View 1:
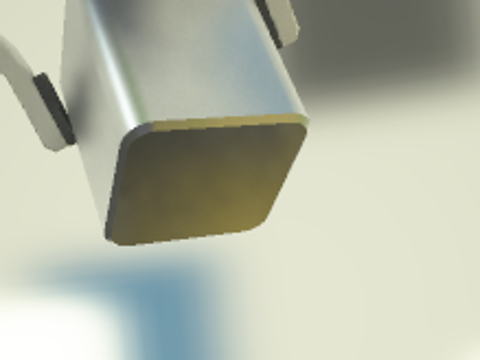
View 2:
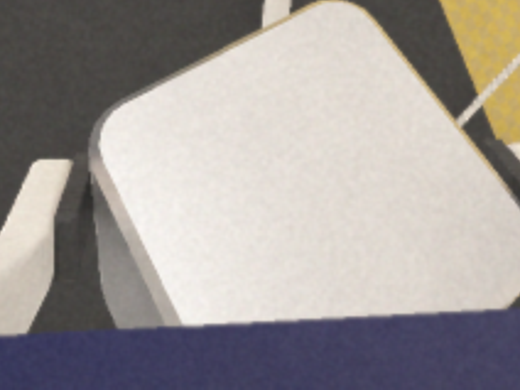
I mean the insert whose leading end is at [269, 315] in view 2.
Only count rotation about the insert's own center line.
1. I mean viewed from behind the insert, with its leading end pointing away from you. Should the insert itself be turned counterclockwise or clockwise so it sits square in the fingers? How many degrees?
Clockwise, 29°
